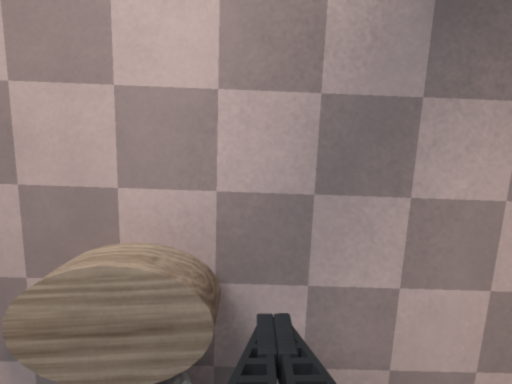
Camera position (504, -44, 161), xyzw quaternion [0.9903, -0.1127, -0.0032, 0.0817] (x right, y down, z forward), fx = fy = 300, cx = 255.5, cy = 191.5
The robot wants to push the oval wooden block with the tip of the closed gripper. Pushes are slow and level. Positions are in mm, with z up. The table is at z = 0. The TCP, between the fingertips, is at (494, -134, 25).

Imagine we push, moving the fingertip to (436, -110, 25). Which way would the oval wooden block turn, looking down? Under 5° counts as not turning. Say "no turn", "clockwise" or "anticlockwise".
anticlockwise

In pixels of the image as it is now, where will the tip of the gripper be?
(147, 307)
